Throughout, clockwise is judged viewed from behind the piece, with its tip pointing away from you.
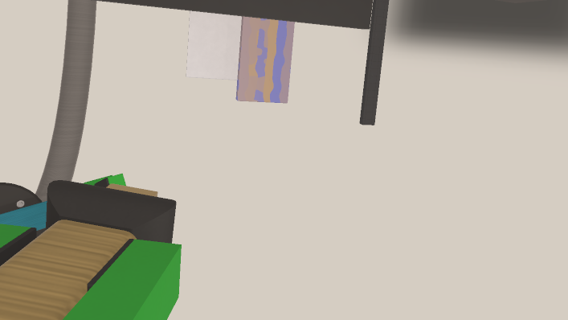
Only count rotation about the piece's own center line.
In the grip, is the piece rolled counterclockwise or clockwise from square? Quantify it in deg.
clockwise, 4°

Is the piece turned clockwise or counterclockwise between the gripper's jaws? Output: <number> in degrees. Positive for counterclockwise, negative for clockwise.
-4
